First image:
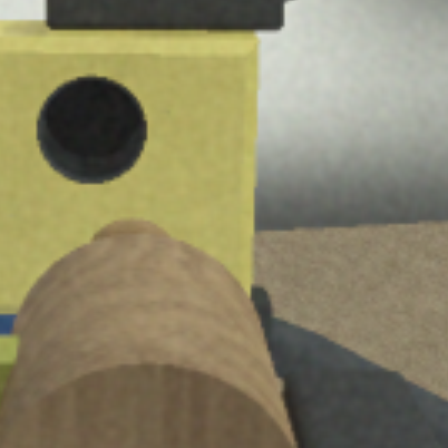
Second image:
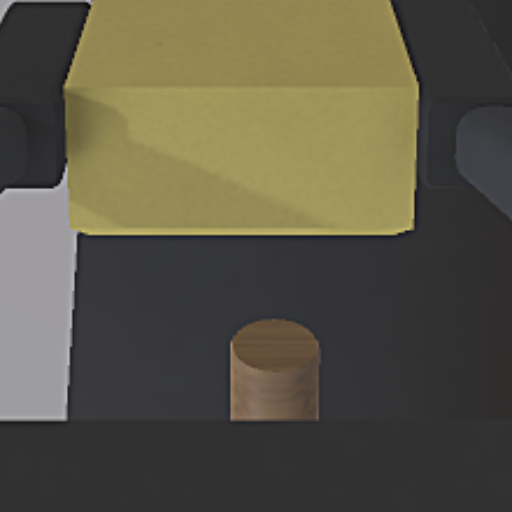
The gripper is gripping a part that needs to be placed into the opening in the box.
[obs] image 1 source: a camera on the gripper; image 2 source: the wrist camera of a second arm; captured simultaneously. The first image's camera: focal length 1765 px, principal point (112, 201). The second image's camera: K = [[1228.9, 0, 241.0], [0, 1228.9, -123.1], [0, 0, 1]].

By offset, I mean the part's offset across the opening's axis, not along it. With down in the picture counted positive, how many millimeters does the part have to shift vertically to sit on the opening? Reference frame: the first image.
-9.7 mm

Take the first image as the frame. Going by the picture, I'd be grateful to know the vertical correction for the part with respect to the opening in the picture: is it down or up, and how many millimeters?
Up, 9.7 mm

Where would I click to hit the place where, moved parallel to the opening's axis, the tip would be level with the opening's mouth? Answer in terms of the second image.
(276, 170)

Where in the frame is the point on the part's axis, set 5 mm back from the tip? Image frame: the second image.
(274, 383)

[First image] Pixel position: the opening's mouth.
(91, 130)

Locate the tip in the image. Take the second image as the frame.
(274, 344)

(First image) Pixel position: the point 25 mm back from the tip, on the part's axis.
(135, 339)

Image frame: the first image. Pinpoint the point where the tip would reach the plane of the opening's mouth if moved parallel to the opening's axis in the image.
(128, 214)

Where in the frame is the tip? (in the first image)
(131, 264)

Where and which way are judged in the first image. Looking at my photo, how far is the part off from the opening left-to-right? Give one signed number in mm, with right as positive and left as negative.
+4.2 mm

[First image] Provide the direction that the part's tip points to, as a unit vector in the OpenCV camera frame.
[-0.01, -0.23, 0.97]

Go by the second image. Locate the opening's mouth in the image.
(187, 151)

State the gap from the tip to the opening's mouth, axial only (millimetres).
21.2

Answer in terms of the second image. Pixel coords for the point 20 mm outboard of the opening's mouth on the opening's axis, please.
(188, 312)

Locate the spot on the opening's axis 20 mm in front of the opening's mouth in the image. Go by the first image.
(90, 168)
